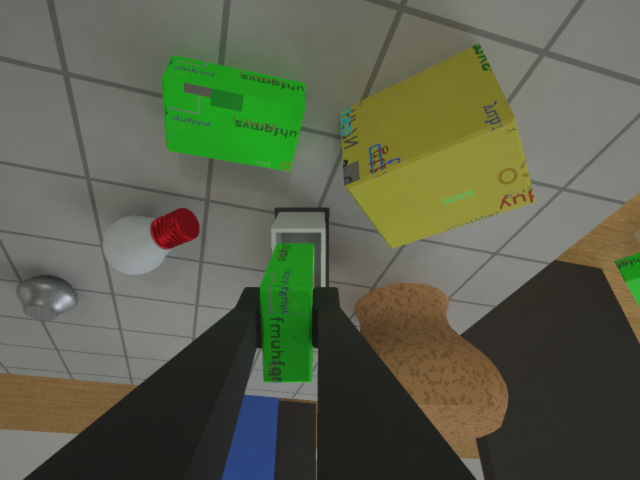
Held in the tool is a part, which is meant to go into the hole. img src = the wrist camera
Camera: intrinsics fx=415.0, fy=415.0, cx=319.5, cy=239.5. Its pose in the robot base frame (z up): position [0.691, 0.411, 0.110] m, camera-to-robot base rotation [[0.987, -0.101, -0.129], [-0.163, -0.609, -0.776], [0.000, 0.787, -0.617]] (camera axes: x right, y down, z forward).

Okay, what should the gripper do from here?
It's lined up and straight, so slide it straight in.
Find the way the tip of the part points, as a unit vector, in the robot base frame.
[-0.10, -0.60, -0.80]
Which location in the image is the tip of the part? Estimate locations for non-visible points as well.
(295, 279)
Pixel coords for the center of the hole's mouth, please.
(298, 272)
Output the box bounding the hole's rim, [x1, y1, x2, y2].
[275, 232, 321, 310]
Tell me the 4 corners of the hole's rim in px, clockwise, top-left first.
(275, 232), (321, 232), (321, 310), (277, 310)
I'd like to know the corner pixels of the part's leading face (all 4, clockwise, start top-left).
(278, 245), (311, 245), (312, 313), (280, 313)
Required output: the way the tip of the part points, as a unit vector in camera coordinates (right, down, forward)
[0.00, -0.25, 0.97]
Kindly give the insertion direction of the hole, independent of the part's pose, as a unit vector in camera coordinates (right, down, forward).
[0.00, -0.25, 0.97]
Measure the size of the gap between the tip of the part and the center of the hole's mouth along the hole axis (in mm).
9.6
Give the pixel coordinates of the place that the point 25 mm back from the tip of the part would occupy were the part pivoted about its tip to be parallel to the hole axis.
(292, 303)
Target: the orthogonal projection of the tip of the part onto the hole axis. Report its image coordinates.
(297, 280)
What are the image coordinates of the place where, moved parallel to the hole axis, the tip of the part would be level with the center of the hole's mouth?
(297, 272)
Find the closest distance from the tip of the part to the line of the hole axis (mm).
0.8
